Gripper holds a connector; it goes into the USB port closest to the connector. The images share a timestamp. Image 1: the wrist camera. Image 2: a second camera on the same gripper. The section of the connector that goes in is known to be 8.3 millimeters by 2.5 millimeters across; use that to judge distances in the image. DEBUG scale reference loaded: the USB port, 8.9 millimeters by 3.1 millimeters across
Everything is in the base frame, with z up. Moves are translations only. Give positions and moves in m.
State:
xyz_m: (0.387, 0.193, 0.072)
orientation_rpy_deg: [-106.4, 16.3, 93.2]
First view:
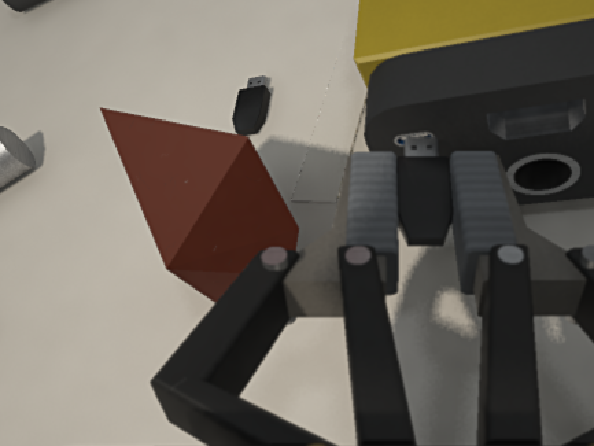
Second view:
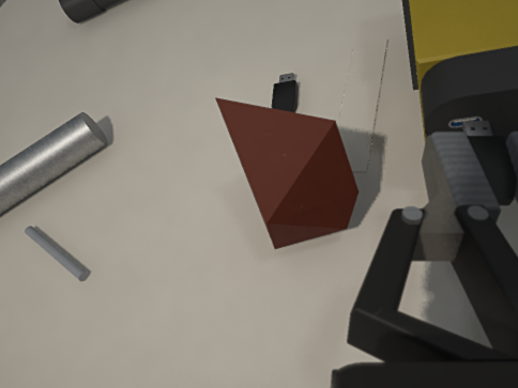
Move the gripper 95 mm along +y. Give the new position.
(0.387, 0.288, 0.072)

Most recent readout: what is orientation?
[-106.4, 16.3, 93.2]
